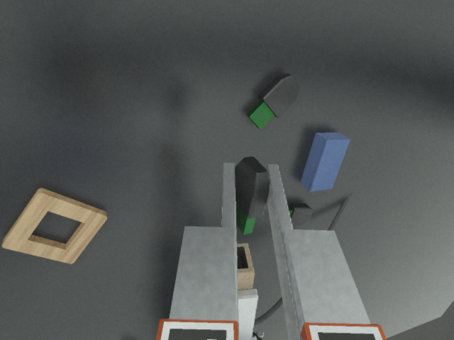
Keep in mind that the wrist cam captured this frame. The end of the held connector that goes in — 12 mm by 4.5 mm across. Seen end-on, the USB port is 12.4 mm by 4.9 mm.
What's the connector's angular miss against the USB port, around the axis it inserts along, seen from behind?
19 degrees counterclockwise
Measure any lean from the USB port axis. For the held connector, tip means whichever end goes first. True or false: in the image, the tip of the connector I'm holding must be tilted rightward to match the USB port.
True
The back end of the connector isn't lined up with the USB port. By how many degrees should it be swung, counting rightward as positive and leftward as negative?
-6°
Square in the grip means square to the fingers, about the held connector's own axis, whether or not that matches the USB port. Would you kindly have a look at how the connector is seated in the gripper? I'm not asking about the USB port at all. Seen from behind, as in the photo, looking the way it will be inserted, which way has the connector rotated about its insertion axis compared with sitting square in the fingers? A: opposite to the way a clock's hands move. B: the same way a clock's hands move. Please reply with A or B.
A
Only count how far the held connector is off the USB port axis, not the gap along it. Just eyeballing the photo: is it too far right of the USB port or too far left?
It's too far left.
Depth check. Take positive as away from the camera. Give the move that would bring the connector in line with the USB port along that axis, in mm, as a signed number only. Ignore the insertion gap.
-8
